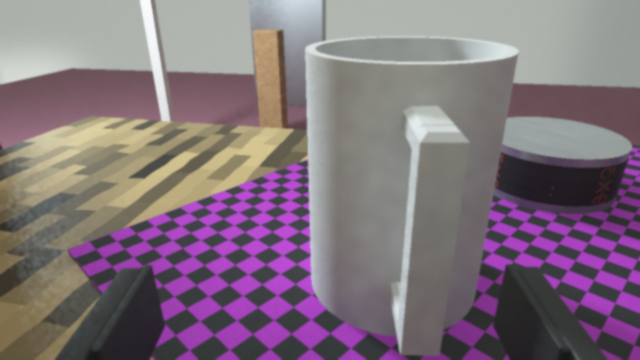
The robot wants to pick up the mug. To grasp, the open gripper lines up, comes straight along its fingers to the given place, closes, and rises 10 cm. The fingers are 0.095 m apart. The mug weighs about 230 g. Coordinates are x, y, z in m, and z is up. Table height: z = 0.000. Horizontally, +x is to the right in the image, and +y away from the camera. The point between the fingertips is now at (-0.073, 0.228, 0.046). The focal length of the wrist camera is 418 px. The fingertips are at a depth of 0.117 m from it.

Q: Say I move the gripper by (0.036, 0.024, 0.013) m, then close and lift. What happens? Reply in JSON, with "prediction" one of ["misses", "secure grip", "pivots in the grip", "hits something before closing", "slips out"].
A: {"prediction": "secure grip"}

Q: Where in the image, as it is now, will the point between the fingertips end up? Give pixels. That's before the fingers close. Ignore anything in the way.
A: (438, 213)

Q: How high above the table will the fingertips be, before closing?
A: 0.058 m

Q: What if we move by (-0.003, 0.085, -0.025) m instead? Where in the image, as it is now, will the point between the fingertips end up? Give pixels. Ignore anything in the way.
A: (319, 220)

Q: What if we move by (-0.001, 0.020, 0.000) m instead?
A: (324, 254)

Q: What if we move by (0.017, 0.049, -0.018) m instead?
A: (368, 249)

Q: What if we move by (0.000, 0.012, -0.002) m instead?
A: (327, 275)

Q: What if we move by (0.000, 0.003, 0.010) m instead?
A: (327, 258)

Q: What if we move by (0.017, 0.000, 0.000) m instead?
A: (387, 295)
